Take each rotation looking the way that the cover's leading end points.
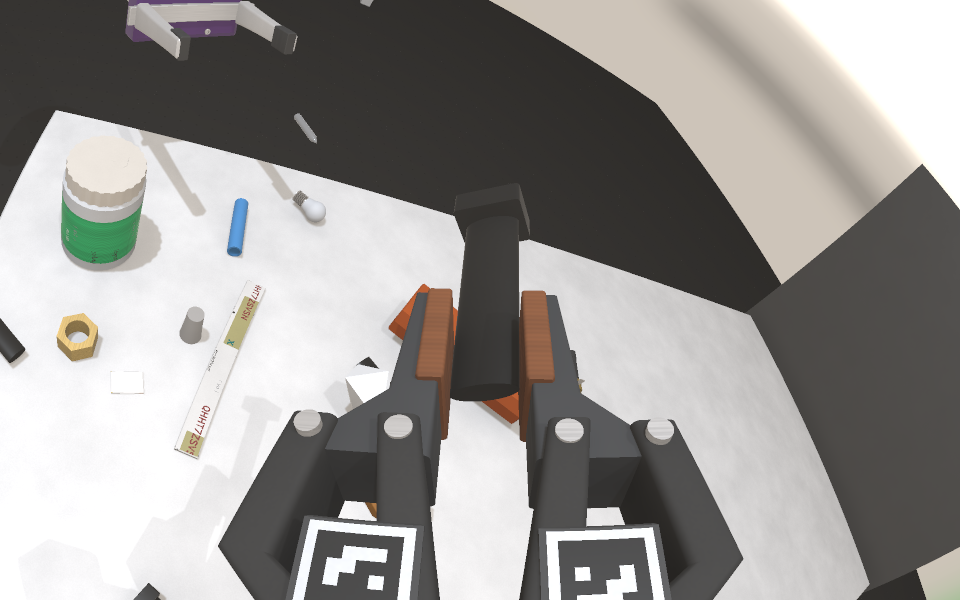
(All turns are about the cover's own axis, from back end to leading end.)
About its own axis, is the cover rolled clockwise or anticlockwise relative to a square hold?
Anticlockwise
